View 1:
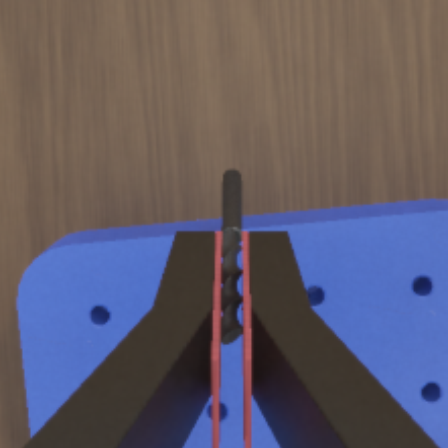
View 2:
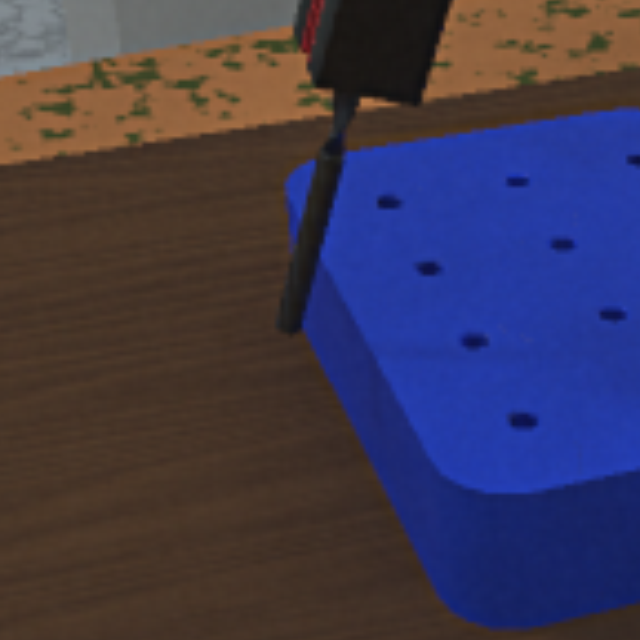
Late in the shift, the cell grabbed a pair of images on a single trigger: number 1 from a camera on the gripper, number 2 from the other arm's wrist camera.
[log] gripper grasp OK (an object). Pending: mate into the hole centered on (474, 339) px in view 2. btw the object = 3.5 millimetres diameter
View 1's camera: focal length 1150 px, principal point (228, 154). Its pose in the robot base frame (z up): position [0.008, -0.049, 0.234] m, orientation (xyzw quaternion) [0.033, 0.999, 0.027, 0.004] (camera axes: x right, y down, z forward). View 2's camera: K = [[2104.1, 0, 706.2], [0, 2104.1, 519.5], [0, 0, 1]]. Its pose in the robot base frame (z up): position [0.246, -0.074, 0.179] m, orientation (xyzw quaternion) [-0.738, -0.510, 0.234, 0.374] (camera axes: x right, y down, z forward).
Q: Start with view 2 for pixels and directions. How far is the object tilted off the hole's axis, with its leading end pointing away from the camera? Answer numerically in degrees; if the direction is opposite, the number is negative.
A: -2.9
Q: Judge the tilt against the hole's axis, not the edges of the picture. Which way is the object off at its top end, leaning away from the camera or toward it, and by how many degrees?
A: Away from the camera, 2.9°
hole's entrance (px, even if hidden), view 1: (207, 306)
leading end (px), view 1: (232, 177)
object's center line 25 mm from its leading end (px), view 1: (232, 234)
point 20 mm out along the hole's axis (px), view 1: (204, 328)
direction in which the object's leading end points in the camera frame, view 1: [0.00, -0.35, 0.94]
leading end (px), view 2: (287, 328)
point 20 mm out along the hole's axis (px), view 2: (469, 207)
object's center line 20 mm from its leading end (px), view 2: (321, 194)
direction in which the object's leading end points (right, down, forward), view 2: [-0.32, 0.80, 0.50]
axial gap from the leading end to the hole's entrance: 2.7 mm
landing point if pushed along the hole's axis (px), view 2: (289, 345)
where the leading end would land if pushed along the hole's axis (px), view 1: (232, 176)
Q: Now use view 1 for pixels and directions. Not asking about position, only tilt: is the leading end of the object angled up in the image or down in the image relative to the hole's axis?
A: up
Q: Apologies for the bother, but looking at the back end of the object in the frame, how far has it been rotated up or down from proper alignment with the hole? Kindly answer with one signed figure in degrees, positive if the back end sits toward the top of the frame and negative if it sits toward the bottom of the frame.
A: -17.3°
